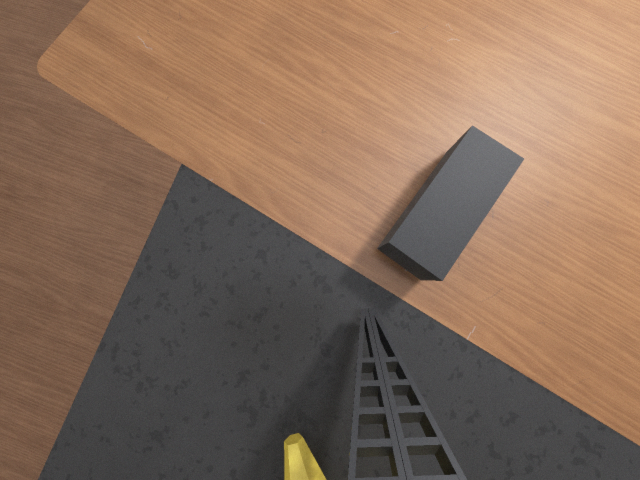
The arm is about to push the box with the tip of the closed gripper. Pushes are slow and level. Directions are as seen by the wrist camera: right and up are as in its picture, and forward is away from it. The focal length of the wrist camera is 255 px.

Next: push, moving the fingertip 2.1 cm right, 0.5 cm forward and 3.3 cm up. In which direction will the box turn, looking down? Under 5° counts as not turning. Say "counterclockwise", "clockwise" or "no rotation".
no rotation

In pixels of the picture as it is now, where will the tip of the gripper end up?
(403, 250)

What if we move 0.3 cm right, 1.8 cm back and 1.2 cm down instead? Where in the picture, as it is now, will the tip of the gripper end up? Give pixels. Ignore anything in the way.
(380, 350)

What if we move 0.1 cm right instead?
(369, 313)
